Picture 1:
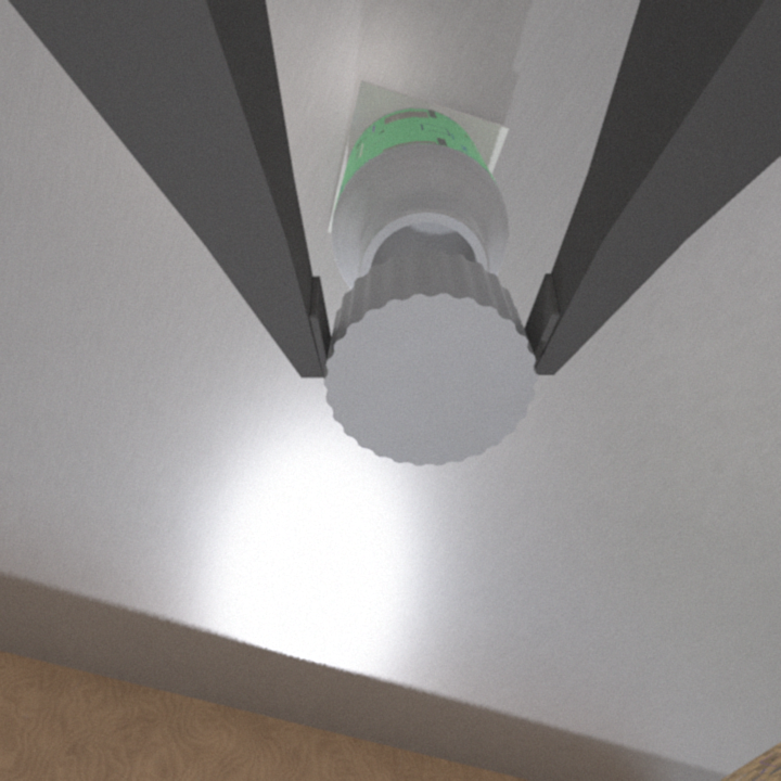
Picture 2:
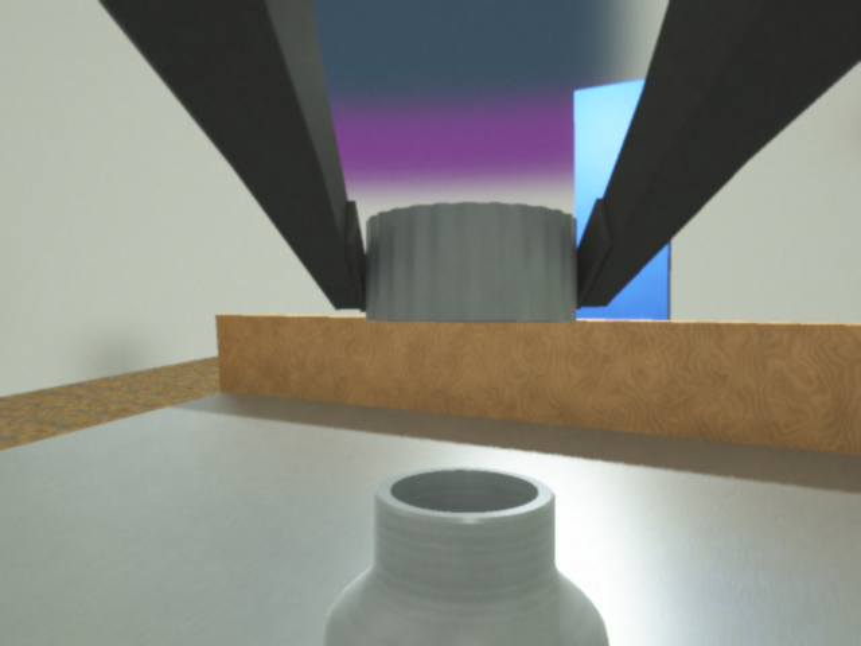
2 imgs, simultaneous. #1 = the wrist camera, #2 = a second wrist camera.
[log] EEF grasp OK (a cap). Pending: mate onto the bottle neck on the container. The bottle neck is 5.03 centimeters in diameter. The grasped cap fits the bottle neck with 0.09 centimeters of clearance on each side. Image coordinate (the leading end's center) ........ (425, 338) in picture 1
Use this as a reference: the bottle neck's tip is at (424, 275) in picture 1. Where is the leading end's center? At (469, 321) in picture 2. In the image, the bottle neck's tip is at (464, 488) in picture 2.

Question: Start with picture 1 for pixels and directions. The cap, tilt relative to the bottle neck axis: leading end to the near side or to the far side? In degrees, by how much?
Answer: 0°
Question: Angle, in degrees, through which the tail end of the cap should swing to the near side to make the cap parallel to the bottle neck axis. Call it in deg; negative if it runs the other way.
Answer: 0
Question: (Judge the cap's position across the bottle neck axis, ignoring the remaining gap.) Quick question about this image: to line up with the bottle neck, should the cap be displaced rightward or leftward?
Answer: It should be displaced rightward.
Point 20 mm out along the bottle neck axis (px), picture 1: (426, 299)
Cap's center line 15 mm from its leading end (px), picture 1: (427, 364)
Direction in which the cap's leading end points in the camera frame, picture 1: [0.01, -0.59, 0.81]
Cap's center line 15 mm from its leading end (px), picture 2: (470, 267)
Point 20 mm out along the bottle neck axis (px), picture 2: (463, 416)
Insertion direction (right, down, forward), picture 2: [0.00, 1.00, 0.00]
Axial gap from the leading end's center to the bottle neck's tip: 46.6 mm
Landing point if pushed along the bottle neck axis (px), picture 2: (470, 488)
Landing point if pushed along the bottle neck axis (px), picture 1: (419, 276)
